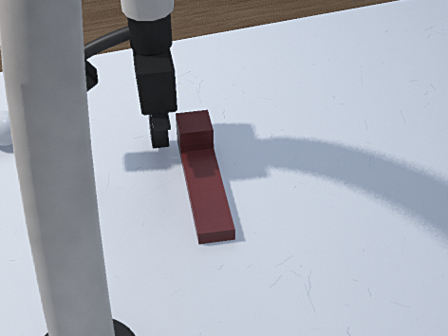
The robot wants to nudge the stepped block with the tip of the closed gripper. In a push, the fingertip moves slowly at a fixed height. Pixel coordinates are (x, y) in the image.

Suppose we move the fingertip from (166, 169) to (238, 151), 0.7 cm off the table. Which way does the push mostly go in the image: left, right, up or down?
right

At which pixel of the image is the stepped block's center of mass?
(201, 166)

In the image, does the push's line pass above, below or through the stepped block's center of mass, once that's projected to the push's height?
Above it

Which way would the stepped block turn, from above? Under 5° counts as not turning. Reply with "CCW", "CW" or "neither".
CW
